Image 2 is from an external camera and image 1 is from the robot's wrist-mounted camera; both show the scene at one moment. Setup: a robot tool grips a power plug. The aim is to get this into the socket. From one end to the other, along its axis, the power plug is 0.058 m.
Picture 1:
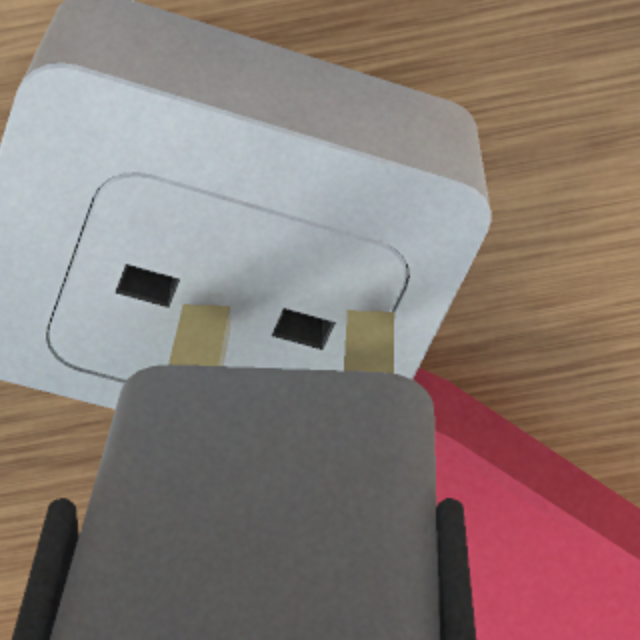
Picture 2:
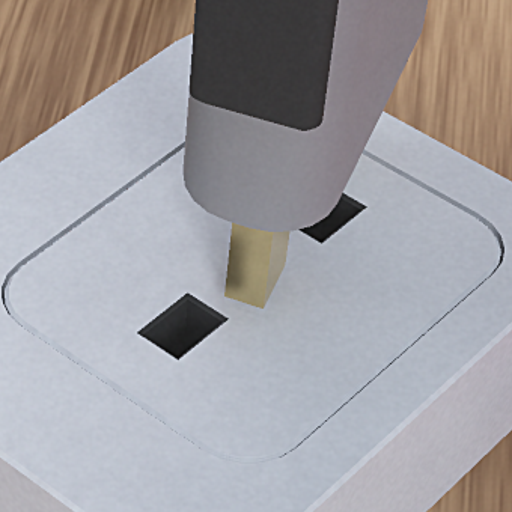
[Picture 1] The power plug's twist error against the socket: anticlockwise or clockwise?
The twist error is anticlockwise.
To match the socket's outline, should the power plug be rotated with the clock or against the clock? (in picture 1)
with
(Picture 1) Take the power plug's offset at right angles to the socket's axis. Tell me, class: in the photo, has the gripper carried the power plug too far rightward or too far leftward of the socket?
It has carried it too far rightward.
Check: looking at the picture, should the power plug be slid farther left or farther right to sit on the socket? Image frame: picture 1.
Farther left
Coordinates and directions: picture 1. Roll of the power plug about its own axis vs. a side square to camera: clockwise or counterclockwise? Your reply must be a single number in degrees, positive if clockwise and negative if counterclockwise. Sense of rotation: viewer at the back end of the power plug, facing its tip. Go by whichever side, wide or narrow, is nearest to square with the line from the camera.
-6
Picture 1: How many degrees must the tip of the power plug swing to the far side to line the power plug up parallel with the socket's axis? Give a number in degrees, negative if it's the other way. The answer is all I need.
1
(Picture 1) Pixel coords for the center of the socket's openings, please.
(226, 307)
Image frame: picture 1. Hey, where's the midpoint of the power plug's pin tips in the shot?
(289, 316)
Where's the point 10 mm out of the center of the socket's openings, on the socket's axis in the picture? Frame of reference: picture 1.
(218, 364)
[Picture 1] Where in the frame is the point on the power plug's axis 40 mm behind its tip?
(252, 601)
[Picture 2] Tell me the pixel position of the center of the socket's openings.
(255, 267)
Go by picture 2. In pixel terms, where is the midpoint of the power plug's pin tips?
(291, 211)
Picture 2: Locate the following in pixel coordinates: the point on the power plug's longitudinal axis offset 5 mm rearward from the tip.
(296, 175)
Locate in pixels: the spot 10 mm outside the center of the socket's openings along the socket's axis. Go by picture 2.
(263, 192)
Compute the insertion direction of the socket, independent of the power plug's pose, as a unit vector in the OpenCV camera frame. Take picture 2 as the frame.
[0.00, 0.71, 0.70]
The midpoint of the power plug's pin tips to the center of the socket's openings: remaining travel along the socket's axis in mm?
0.8 mm
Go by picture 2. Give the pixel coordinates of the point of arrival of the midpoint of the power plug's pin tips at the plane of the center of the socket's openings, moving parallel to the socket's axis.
(291, 216)
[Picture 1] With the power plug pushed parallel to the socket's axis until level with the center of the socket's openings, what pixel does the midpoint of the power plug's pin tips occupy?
(289, 312)
